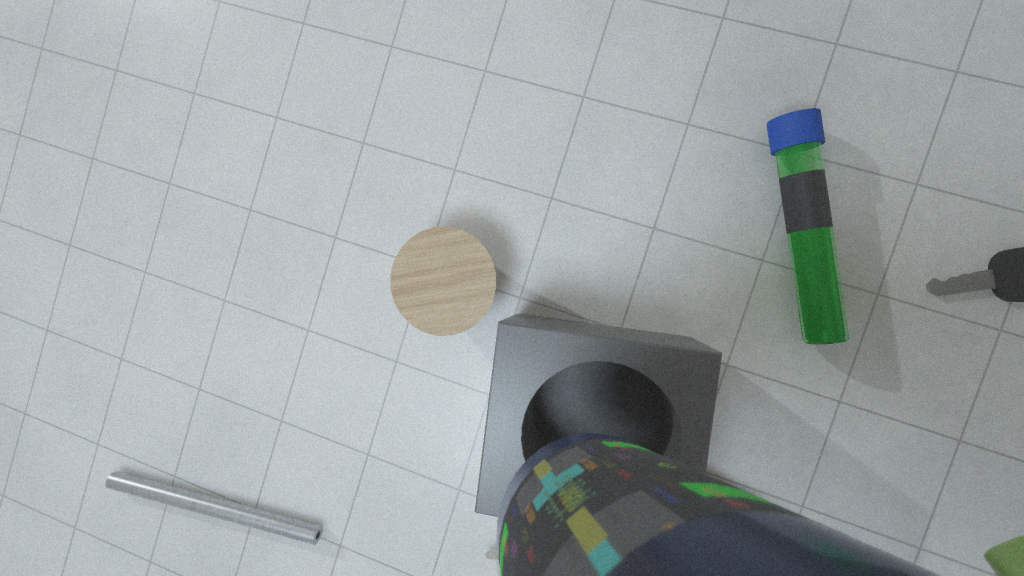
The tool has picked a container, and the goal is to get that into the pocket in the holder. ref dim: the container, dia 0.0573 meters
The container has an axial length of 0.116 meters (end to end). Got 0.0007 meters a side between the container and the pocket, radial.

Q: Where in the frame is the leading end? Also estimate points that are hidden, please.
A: (591, 530)
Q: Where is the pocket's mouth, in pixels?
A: (600, 440)
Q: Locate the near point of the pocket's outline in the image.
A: (596, 361)
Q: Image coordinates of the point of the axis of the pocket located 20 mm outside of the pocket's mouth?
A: (601, 459)
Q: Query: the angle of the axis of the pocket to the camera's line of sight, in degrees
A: 17°
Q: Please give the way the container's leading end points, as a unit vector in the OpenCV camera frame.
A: [-0.07, 0.17, 0.98]
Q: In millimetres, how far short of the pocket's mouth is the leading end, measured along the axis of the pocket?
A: 35.5 mm
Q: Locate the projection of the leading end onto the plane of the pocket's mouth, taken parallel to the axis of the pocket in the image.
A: (590, 484)
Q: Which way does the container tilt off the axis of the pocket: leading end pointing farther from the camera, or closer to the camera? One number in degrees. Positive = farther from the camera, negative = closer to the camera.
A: 10
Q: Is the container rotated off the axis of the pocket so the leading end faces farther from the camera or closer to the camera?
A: Farther
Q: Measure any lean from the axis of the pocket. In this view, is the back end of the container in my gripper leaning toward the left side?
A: No
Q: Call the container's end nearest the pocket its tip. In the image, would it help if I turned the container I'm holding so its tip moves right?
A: Yes
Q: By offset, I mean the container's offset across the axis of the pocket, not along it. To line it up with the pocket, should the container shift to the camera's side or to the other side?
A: the camera's side
